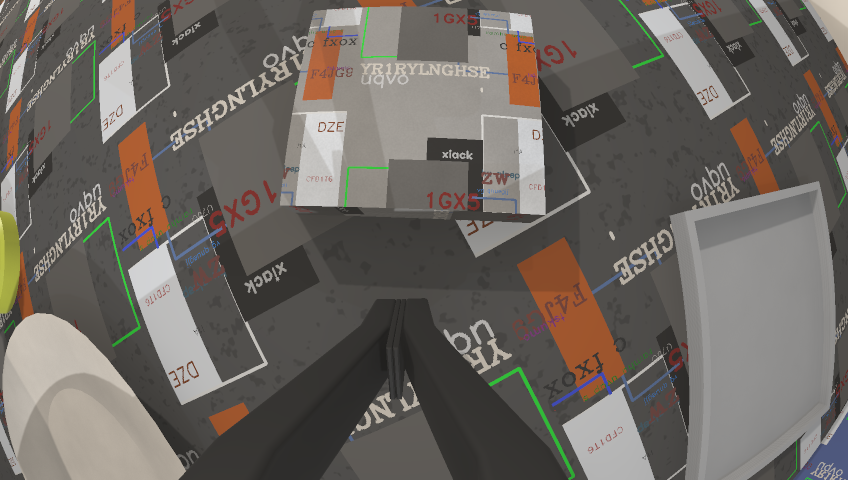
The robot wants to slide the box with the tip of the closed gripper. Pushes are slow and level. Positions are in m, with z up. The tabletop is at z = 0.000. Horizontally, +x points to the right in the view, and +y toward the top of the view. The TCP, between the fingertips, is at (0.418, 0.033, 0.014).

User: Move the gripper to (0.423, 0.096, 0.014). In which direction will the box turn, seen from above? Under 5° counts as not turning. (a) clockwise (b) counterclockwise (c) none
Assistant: c

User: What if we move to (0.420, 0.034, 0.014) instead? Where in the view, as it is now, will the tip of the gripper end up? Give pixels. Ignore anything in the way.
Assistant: (408, 317)
